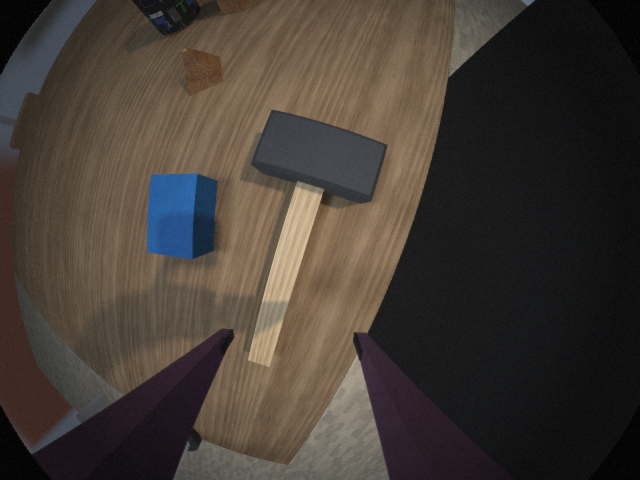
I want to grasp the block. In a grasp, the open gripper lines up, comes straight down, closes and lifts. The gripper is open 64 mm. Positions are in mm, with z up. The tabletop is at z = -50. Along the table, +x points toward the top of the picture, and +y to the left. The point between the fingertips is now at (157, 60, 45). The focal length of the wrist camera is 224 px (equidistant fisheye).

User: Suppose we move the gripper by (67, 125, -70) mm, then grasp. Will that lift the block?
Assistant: No

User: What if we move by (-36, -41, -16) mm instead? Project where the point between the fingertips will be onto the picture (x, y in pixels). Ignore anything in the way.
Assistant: (359, 367)

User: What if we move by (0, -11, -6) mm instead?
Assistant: (313, 331)

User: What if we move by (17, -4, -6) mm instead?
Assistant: (298, 303)

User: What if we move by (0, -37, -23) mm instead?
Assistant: (355, 316)
